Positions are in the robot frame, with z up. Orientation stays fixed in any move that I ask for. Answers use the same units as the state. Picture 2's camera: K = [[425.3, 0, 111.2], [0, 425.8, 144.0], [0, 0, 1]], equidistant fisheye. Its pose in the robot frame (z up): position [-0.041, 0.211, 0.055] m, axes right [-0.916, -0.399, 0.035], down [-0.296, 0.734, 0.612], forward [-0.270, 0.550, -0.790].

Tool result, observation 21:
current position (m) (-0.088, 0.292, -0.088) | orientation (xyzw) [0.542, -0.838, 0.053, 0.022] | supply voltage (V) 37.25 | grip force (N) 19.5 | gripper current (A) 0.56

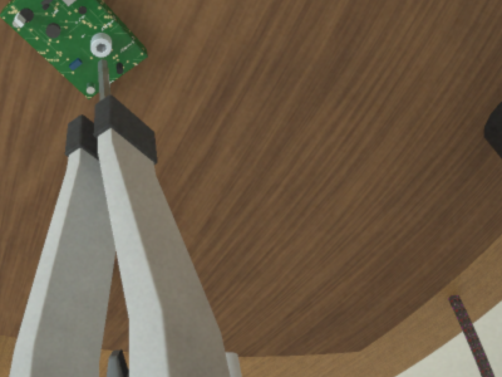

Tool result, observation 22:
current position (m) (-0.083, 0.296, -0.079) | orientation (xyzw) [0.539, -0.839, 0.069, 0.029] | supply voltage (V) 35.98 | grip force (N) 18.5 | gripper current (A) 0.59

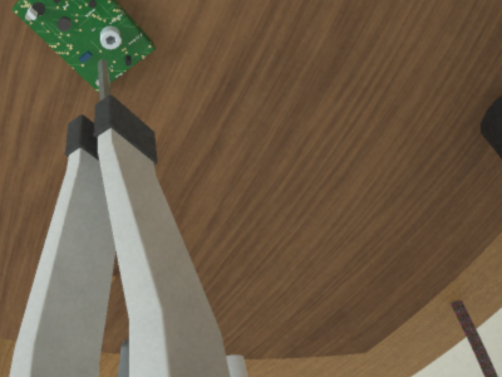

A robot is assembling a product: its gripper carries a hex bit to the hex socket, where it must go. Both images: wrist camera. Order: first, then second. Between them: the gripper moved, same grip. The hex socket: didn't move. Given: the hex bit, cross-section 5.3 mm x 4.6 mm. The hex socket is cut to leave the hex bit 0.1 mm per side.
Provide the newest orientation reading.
[0.539, -0.839, 0.069, 0.029]
